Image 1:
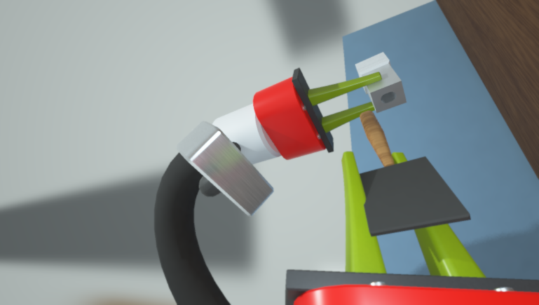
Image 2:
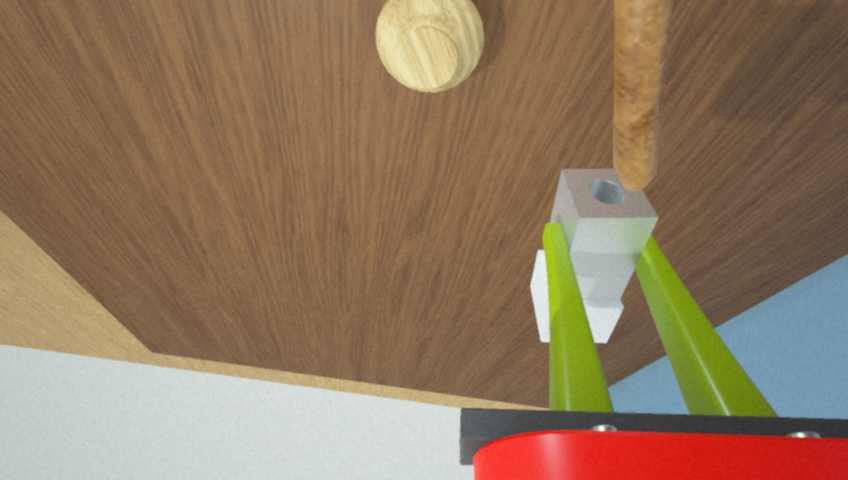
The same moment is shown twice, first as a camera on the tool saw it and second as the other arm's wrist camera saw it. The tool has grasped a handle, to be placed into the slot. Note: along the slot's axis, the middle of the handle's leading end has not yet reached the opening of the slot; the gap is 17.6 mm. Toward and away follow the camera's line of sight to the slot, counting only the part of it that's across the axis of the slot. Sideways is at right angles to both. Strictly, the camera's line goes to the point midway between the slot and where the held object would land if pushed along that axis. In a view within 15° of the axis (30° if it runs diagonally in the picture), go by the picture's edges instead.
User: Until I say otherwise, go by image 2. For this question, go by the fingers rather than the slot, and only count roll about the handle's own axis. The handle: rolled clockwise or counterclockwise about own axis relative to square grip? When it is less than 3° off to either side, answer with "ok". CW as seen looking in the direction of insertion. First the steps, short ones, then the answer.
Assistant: Across its leading end, its midline runs from (622, 184) to (644, 180)
Square in the fingers, that would run from (622, 181) to (645, 182)
So it's rolled about 24° counterclockwise
Answer: counterclockwise
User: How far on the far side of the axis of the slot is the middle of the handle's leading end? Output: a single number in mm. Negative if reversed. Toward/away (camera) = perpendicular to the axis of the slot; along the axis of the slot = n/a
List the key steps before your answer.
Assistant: Image 2: leading end at (633, 182), slot at (606, 191)
Image 1: leading end at (366, 114), slot at (388, 97)
Let g be the gap along the axis, d the offset away from image 2's camera, and s the offset to the right in image 2
s ≈ 5.2 mm
In image 2 it looks 3.3 mm out along the axis: 0.82 g + 0.57 d - 0.01 s = 3.3
In image 1 it looks -18.7 mm across the axis (right is positive): 0.8 d - 0.6 s = -18.7
Solving: g = 17.6 mm, d = -19.5 mm
Answer: -19.5
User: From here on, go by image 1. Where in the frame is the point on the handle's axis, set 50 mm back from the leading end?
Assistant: (378, 140)
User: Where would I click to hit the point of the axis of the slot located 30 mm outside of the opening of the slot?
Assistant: (400, 117)
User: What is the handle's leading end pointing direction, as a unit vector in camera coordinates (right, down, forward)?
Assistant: [0.21, -0.42, 0.88]
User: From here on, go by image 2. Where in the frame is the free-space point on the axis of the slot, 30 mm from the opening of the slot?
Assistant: (640, 90)
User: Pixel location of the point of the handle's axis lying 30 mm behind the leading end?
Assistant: (640, 44)
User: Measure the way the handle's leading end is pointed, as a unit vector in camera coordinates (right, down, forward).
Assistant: [0.30, 0.72, 0.63]
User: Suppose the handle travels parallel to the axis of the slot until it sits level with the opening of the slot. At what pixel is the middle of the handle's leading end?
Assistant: (611, 239)
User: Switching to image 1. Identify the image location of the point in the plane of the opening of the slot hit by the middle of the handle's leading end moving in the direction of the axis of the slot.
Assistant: (361, 103)
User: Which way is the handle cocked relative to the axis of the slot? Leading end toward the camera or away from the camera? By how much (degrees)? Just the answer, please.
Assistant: away, 14°
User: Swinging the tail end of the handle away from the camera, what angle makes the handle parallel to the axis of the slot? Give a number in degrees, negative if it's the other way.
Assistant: 14
